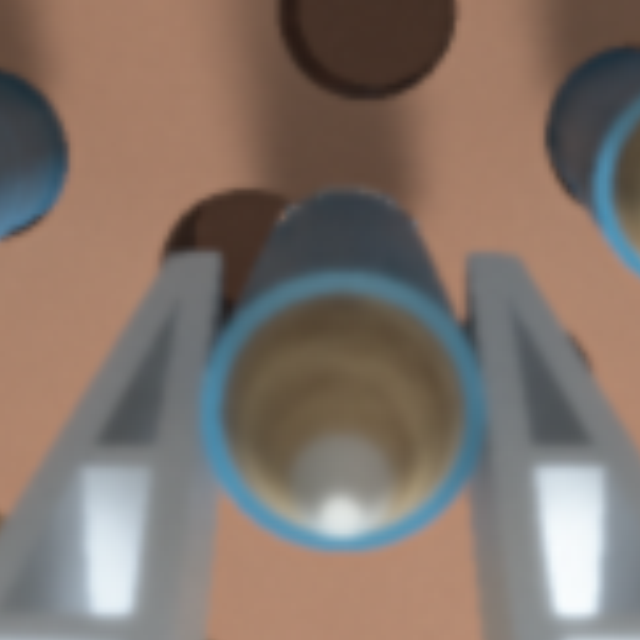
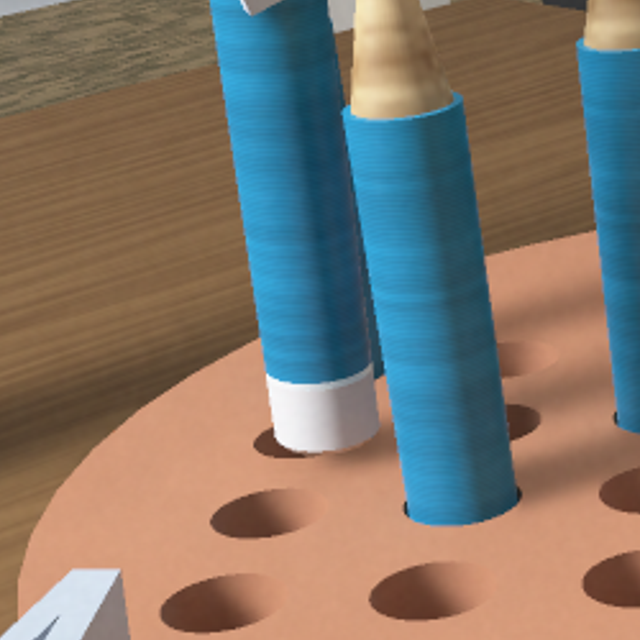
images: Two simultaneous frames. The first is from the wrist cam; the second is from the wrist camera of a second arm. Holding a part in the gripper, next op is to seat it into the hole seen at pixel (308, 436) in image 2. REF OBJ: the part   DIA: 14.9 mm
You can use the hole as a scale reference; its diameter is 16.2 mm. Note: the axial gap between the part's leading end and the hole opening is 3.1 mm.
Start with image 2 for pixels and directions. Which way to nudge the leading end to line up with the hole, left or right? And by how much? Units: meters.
Left, 0.0029 m

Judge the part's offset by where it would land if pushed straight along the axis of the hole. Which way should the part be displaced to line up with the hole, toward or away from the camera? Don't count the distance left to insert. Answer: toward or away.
away

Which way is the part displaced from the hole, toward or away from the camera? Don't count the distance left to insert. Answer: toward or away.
toward

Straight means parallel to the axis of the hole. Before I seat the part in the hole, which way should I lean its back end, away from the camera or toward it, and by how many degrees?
Away from the camera, by 1.8 degrees.

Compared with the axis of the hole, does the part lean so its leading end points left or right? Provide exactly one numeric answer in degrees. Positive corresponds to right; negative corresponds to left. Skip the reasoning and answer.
-2.3

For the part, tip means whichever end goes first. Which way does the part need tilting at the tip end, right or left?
Right
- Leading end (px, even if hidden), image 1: (346, 266)
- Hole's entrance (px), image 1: (245, 275)
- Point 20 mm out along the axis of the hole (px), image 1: (225, 306)
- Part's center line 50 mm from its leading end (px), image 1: (344, 332)
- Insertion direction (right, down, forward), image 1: [0.04, -0.17, 0.98]
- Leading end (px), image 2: (328, 436)
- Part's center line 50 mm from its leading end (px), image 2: (280, 86)
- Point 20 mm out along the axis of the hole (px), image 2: (284, 307)
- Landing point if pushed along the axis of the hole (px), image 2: (332, 455)
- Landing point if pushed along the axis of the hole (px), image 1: (347, 261)

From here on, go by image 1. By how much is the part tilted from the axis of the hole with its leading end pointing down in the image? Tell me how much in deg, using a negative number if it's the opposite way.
2.0

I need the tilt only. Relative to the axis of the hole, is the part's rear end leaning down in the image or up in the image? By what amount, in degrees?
Up, 2.0 deg
